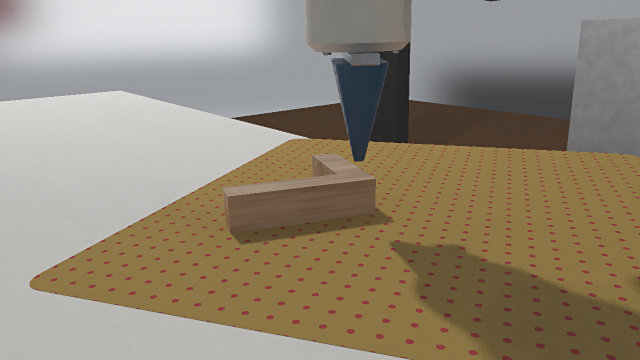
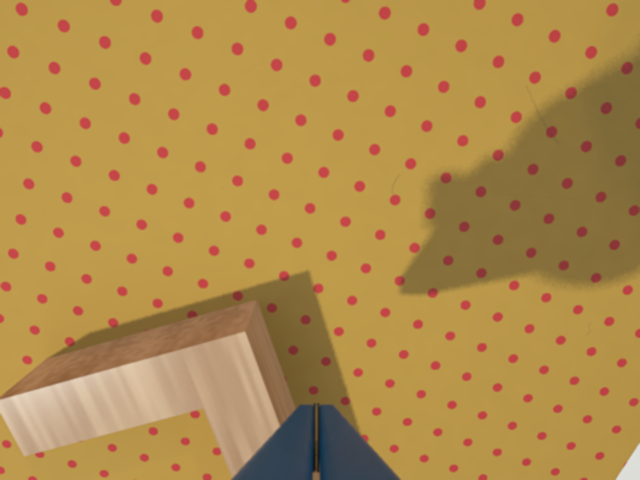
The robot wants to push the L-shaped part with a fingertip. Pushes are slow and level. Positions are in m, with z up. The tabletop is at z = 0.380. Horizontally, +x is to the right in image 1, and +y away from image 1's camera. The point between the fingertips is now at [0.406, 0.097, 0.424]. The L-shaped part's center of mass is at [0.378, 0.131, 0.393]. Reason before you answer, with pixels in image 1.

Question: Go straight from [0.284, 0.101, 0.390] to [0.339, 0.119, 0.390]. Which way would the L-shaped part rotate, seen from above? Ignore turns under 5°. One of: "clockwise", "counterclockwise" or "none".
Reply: Center of mass: [315, 191]
Path: [173, 213] to [259, 202]
The line of the push goes through the center of mass.
That leaves almost no lever to turn it.
Answer: none
